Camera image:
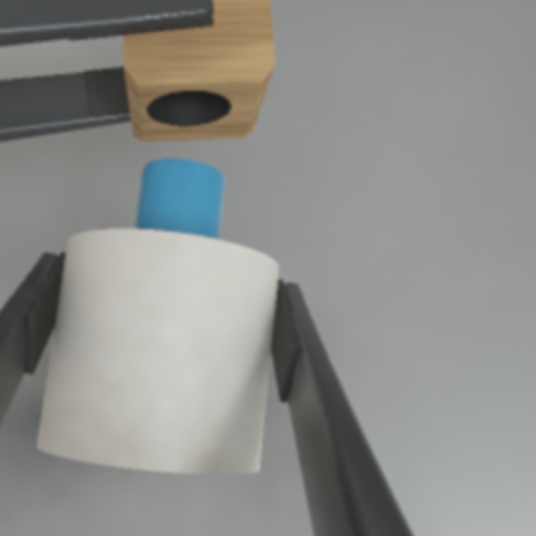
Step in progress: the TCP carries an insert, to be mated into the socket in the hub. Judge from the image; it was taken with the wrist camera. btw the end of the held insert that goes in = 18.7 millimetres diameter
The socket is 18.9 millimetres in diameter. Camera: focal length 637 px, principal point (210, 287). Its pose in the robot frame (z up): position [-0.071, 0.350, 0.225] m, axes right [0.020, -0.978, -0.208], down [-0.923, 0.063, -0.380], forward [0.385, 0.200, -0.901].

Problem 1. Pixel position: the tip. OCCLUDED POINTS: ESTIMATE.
(184, 173)
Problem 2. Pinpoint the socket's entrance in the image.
(189, 109)
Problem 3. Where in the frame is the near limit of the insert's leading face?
(183, 158)
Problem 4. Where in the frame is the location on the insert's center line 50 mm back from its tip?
(156, 401)
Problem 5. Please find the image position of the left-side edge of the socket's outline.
(146, 111)
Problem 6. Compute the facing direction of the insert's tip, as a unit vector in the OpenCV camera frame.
[0.11, -0.98, 0.16]
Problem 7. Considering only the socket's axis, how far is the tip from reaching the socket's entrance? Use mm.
13.4 mm
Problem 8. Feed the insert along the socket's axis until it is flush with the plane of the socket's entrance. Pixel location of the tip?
(180, 116)
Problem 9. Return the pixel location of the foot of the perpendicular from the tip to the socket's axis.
(192, 167)
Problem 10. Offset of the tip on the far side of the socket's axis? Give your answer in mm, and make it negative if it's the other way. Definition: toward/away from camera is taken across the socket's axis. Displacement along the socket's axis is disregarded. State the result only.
+3.4
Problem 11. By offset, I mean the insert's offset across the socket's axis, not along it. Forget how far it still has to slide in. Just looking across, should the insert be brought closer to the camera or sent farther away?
closer
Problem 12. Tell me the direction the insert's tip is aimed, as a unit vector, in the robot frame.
[0.97, -0.14, 0.20]
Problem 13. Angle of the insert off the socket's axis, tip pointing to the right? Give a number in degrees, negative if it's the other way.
+10
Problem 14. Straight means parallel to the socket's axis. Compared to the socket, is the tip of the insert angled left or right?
Right.
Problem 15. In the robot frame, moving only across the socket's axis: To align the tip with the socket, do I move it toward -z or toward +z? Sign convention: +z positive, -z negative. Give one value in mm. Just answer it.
+2.8
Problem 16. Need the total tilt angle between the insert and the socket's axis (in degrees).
10°
